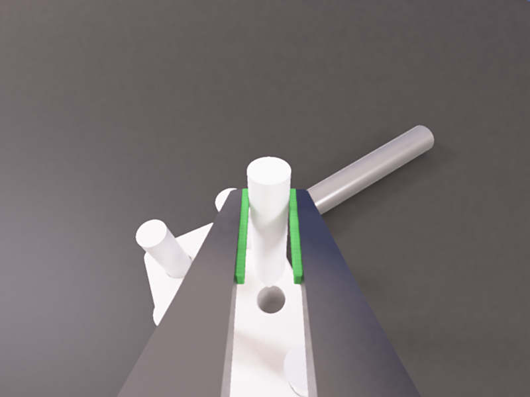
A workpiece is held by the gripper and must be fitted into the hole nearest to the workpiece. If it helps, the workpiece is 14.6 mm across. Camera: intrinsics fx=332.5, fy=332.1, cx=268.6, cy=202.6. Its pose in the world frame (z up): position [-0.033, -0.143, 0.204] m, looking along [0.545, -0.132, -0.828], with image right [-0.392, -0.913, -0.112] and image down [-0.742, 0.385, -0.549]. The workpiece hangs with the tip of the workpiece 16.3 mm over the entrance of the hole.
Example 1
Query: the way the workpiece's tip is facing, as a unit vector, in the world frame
[-0.15, 0.18, -0.97]
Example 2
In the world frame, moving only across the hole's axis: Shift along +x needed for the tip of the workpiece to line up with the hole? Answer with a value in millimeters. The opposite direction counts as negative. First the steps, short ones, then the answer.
Move right ≈ -1.4 mm, along [-0.09, -1.00, 0.00]
Move farther from the camera ≈ -1.9 mm, along [1.00, -0.09, 0.00]
x: -1.4 × -0.09 + -1.9 × 1.0 = -1.8 mm
Answer: -1.8
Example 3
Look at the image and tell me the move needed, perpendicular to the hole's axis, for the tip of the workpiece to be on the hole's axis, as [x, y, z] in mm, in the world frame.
[-1.8, 1.6, 0.0]
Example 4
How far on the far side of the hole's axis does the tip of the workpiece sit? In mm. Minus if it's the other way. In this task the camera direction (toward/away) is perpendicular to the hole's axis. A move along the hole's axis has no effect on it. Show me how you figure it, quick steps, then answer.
Tip at x=269, y=283, hole at x=271, y=298
Gap along the axis ≈ 16.3 mm
Pushed straight in, it lands at x=272, y=294
Its miss has a component of 3.5 px farther from the camera
Scale that way ≈ 1.87 px/mm
Offset = 3.5 / 1.87 = 1.9 mm
Answer: 1.9
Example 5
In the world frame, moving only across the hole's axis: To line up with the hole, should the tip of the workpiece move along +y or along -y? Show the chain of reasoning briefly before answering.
Move right ≈ -1.4 mm, along [-0.09, -1.00, 0.00]
Move farther from the camera ≈ -1.9 mm, along [1.00, -0.09, 0.00]
y: -1.4 × -1.0 + -1.9 × -0.09 = 1.6 mm
Answer: +y
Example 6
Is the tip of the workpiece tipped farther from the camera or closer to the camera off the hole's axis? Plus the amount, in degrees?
10° closer
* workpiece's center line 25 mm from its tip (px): x=269, y=252
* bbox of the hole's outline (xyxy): [256, 284, 285, 313]
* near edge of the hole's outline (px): x=275, y=312
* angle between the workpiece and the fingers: 90°
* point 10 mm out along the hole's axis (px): x=269, y=292
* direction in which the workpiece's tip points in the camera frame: [0.00, 0.71, 0.70]
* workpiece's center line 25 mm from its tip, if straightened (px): x=262, y=263
